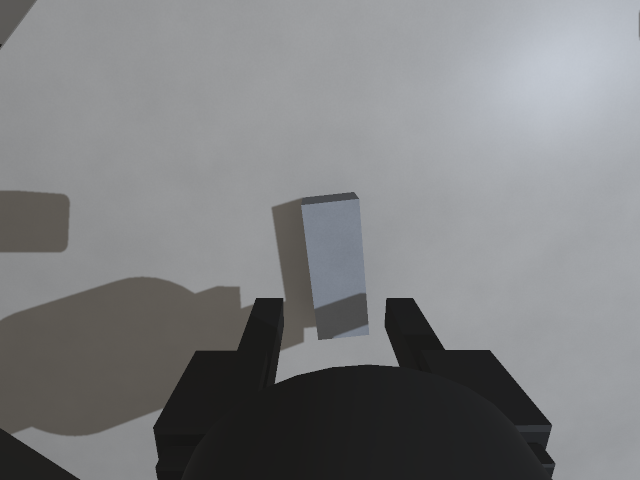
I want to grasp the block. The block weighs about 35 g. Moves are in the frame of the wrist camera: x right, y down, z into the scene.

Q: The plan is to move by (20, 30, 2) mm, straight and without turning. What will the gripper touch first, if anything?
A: Nothing

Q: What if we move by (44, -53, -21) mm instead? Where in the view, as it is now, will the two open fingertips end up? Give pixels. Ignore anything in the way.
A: (388, 190) and (505, 191)

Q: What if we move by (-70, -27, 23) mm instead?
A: (156, 251) and (245, 251)

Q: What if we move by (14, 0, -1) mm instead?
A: (313, 312) and (415, 312)

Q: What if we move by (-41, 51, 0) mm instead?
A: (195, 422) and (297, 421)

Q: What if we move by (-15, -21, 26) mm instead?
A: (260, 262) and (347, 262)

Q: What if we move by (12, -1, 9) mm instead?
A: (310, 304) and (406, 305)

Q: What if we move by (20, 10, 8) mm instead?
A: (327, 328) and (422, 328)
